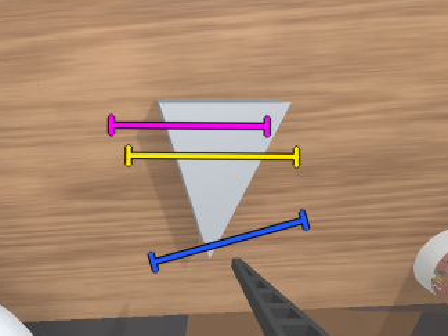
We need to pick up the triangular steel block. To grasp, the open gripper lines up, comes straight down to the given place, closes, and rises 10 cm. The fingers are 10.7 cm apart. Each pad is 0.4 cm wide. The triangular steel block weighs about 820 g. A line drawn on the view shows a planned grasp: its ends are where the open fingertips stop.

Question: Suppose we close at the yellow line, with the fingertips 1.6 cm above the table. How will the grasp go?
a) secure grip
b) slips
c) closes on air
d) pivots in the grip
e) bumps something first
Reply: a
